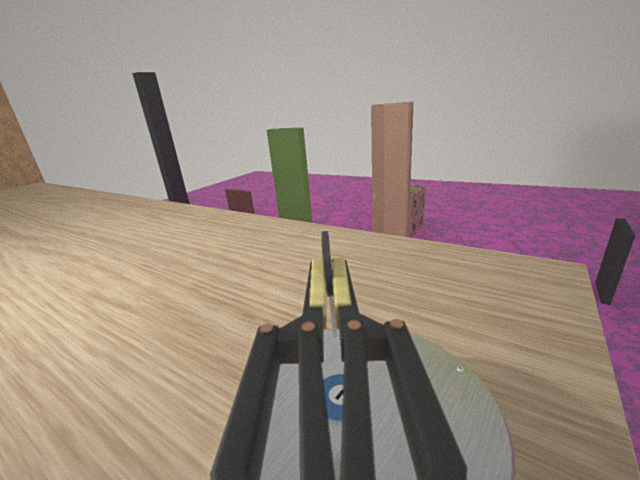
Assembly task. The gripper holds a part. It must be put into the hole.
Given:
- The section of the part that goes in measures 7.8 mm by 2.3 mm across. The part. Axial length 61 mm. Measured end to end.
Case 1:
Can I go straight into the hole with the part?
No. Twist the part 38.0° clockwise, as seen from its top. Then guide it straight in.

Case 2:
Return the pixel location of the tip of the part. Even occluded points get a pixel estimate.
(335, 337)

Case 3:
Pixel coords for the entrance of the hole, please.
(340, 394)

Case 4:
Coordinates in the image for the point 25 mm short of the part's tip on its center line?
(331, 300)

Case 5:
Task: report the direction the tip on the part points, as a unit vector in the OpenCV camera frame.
[0.10, 0.92, 0.39]

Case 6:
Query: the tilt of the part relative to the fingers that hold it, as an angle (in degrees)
92.1

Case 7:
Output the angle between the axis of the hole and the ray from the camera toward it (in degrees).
39.6

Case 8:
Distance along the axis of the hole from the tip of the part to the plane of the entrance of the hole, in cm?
4.45 cm

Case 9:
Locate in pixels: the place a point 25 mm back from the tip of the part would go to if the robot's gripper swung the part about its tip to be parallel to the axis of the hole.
(332, 300)

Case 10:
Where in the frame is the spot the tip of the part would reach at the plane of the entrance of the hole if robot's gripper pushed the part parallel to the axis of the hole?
(340, 394)

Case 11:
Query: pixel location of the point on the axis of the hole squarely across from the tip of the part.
(335, 337)
